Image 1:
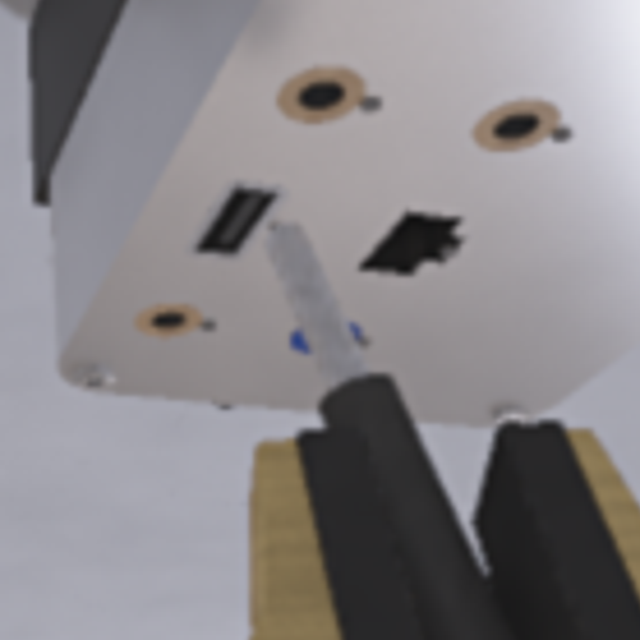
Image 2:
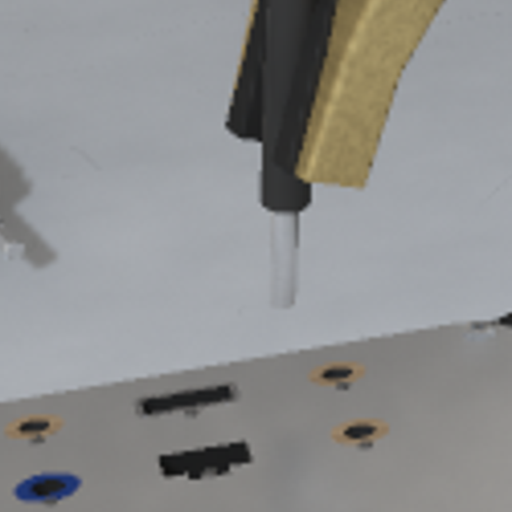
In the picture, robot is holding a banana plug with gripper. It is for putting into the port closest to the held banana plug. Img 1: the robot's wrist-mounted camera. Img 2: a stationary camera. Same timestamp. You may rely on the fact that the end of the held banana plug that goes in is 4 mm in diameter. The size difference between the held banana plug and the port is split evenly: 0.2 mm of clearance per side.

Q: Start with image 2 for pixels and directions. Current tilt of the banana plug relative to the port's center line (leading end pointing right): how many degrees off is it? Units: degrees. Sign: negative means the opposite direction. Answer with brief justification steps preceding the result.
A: Leading end at (281, 303)
30 mm back along its center line: (288, 128)
If it were straight, that would be at (257, 109)
The difference has a component of 28.4 px right
At about 7.23 px/mm, that's 28.4 / 7.23 = 3.9 mm
Its rear end leans asin(3.9 / 30) = 7° that way, so its leading end points left
Answer: -7
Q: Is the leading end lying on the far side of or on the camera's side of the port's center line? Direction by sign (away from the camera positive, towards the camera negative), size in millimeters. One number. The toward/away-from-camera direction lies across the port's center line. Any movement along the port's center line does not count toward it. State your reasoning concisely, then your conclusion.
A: Image 2: leading end at (281, 303), port at (337, 373)
Image 1: leading end at (281, 232), port at (321, 95)
Let g be the gap along the axis, d the offset away from image 2's camera, and s the offset to the right in image 2
s ≈ -6.6 mm
In image 2 it looks 11.0 mm out along the axis: 0.91 g + 0.41 d = 11.0
In image 1 it looks -5.3 mm across the axis (right is positive): -0.81 d + 0.58 s = -5.3
Solving: g = 11.3 mm, d = 1.8 mm
Answer: 1.8
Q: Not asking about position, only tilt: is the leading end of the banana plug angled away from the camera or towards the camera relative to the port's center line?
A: Away
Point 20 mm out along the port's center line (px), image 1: (348, 280)
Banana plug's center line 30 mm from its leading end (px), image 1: (410, 516)
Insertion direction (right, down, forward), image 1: [-0.04, -0.90, 0.43]
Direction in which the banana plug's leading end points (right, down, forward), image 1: [-0.29, -0.85, 0.45]
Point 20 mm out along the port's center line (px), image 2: (322, 246)
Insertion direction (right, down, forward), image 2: [0.07, 0.95, 0.31]
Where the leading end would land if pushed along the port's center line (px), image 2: (290, 374)
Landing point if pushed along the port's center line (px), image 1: (269, 133)
